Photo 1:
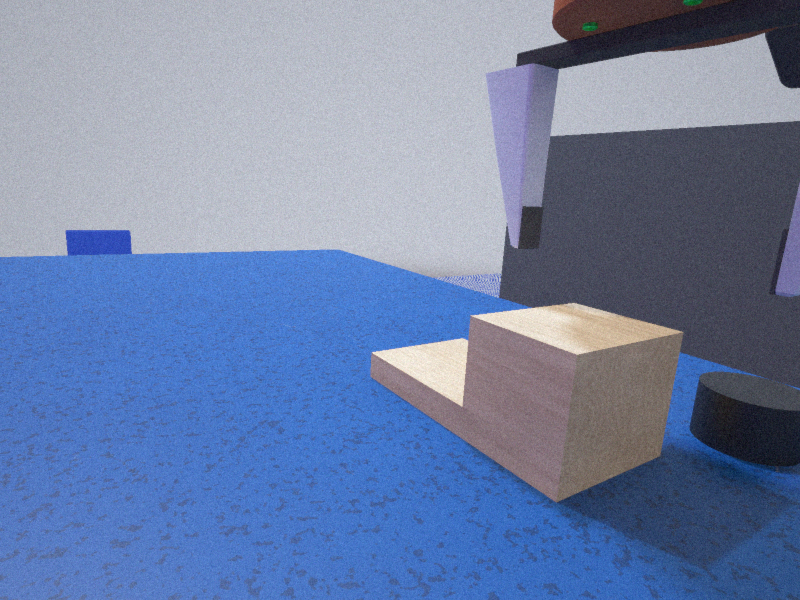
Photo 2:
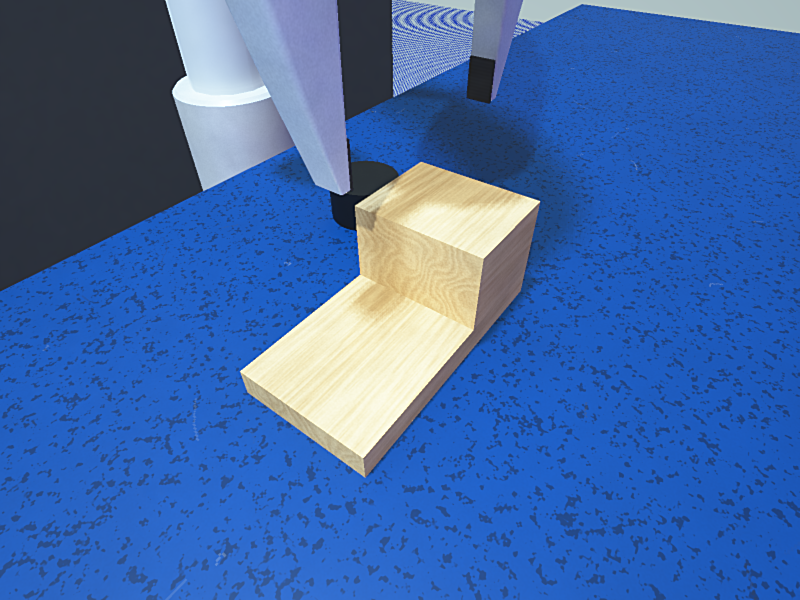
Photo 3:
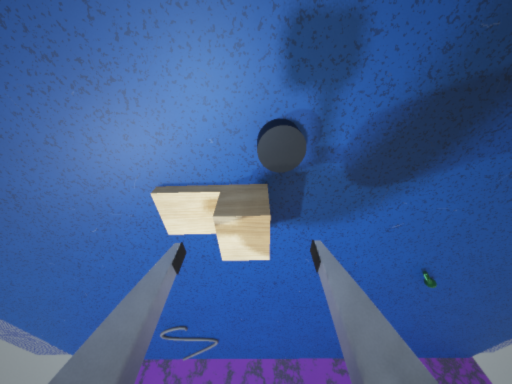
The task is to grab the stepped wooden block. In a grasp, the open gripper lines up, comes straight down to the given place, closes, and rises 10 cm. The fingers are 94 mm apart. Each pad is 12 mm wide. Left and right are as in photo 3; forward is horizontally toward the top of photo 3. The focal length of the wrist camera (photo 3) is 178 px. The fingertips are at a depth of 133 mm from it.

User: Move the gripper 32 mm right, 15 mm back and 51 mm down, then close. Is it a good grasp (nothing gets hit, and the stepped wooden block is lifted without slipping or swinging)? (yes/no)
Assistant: no

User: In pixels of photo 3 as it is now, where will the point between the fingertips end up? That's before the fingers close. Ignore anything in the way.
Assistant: (281, 215)

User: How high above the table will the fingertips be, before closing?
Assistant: 19 mm

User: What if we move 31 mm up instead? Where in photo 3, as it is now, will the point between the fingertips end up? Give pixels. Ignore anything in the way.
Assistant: (245, 288)

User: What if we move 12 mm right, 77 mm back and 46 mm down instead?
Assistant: (260, 256)
